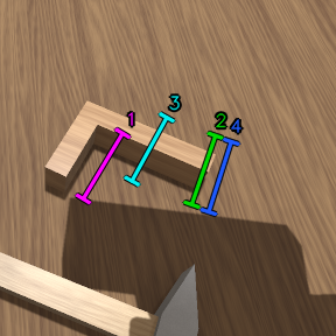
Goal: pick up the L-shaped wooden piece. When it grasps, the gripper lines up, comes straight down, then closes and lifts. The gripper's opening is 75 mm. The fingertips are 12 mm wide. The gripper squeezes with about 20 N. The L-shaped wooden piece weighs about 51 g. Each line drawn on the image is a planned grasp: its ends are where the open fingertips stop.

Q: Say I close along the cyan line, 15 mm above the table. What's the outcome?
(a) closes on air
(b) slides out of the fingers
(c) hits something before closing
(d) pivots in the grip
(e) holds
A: e
